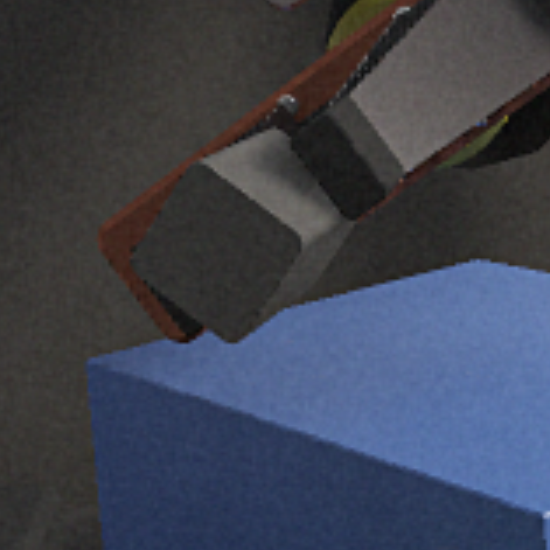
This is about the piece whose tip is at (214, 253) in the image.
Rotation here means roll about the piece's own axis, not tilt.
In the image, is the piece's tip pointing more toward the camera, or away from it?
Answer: Toward
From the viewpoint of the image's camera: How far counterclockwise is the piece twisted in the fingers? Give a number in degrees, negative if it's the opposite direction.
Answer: 19
